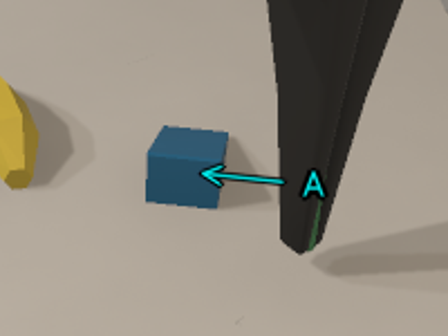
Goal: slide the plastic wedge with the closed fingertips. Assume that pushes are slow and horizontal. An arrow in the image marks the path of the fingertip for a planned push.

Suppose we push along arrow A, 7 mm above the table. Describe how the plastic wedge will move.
It slides, and turns clockwise by about 20° (seen from above).
